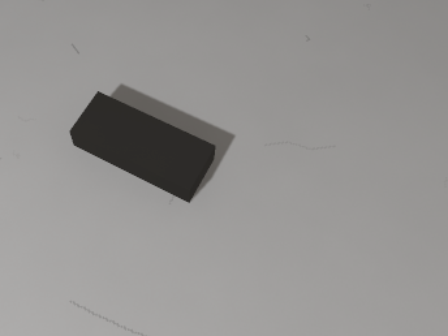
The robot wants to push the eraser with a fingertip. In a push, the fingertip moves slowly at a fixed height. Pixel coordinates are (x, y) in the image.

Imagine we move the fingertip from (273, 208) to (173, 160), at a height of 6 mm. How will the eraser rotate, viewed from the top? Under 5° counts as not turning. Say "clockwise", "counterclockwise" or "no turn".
no turn
